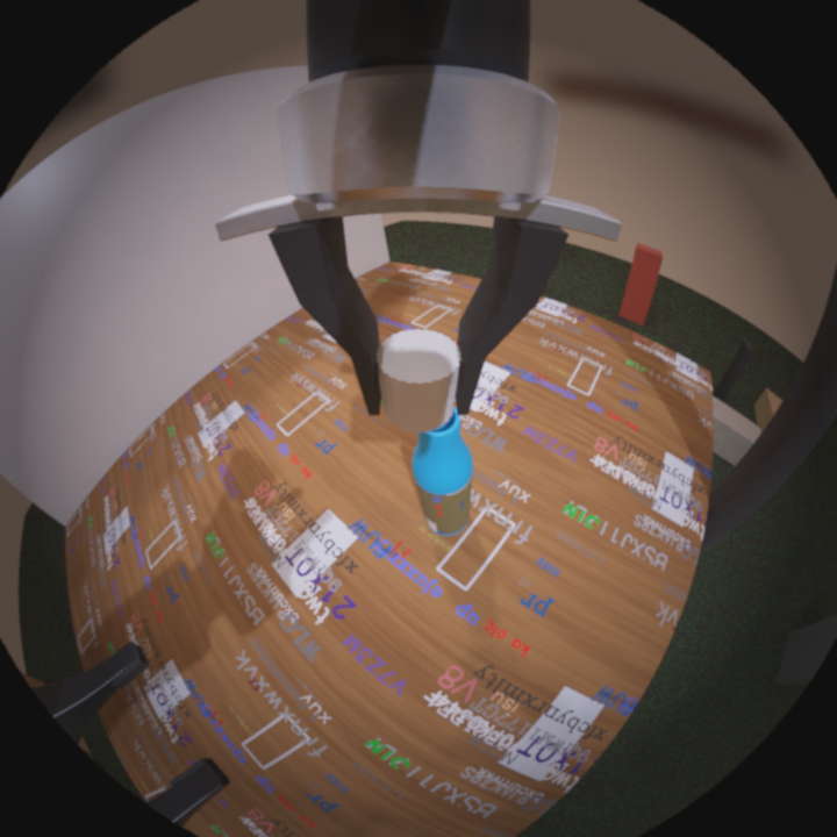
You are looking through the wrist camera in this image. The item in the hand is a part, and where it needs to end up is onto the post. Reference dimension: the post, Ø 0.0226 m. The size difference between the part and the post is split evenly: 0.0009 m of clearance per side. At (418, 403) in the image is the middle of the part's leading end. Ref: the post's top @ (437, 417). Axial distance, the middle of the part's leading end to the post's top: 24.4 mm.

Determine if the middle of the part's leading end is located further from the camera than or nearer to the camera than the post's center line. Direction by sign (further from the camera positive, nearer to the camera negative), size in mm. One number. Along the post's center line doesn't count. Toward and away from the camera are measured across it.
-12.1
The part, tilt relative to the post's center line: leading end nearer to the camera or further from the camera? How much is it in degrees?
further, 3 deg
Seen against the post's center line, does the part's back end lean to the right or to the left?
right
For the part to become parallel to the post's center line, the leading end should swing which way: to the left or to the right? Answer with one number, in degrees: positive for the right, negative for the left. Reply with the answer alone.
7
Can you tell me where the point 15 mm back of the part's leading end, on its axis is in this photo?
(418, 377)
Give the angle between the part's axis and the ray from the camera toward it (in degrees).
41 deg
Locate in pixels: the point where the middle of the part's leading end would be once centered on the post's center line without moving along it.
(433, 381)
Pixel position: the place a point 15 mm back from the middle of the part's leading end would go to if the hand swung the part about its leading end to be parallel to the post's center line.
(413, 376)
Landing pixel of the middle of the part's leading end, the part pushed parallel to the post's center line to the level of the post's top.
(424, 439)
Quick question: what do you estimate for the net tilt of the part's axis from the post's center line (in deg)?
7 deg
